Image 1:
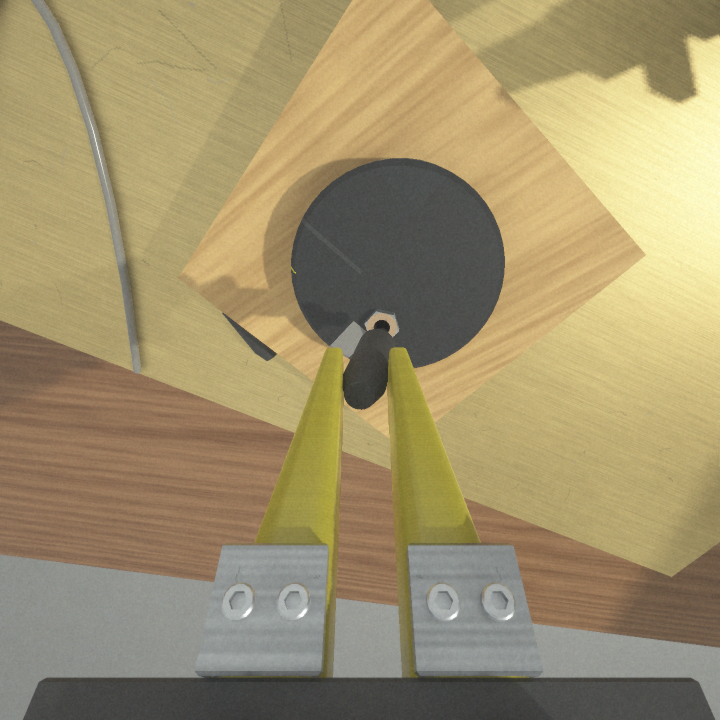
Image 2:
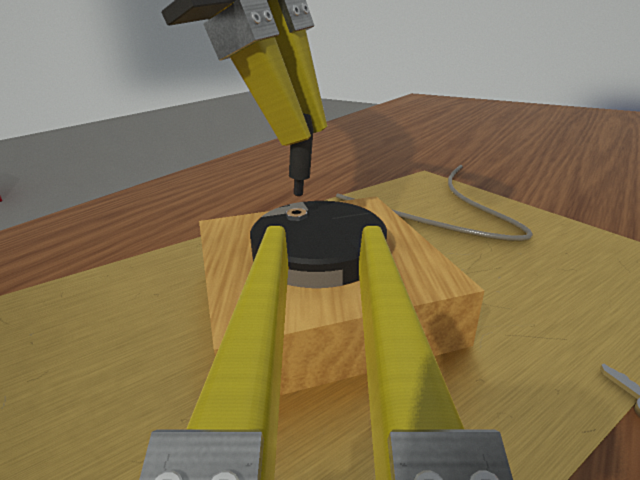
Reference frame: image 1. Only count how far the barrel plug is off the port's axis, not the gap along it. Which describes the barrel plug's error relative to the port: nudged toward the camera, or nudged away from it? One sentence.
It's nudged toward the camera.
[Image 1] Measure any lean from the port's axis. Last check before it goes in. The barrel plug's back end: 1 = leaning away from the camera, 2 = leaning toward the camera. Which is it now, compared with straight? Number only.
2
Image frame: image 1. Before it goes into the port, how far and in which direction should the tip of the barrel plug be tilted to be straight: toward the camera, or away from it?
4° toward the camera
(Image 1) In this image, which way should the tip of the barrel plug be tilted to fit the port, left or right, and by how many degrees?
Left, 4 degrees
